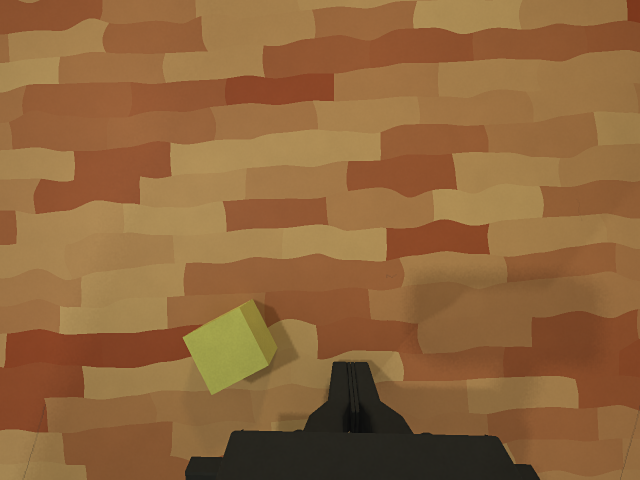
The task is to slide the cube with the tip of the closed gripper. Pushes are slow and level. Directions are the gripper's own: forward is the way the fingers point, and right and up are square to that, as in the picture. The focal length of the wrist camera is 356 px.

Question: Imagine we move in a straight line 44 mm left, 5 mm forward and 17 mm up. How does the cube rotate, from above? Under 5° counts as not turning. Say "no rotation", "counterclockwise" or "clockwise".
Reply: counterclockwise
